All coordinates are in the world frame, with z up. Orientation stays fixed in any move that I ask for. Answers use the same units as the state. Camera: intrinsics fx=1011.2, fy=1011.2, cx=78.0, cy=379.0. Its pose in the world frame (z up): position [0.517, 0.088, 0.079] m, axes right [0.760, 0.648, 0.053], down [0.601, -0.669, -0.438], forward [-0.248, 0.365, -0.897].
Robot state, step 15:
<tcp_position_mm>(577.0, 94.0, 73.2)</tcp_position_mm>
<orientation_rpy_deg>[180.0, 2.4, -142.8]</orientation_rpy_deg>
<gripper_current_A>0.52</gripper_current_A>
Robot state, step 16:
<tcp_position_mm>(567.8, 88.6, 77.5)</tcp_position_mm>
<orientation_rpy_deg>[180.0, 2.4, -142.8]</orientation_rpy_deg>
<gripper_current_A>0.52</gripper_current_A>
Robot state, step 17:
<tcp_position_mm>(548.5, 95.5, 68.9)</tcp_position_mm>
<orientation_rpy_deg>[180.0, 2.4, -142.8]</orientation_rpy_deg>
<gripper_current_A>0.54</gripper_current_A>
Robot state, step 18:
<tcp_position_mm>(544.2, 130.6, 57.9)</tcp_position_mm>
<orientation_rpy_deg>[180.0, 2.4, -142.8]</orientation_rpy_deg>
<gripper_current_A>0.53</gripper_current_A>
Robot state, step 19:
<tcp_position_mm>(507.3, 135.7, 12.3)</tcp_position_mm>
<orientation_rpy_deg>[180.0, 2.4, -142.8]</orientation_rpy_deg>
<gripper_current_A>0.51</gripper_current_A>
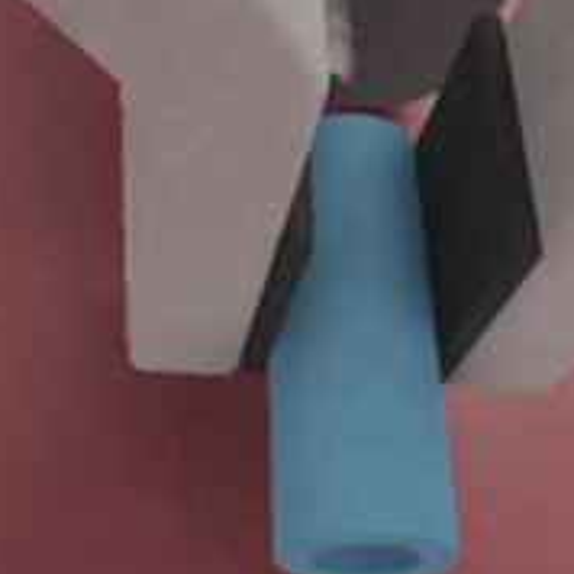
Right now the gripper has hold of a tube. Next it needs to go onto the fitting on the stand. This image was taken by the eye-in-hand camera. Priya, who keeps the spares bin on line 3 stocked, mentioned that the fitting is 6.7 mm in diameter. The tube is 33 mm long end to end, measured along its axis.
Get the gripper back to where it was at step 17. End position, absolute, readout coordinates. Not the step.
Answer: (548.5, 95.5, 68.9)
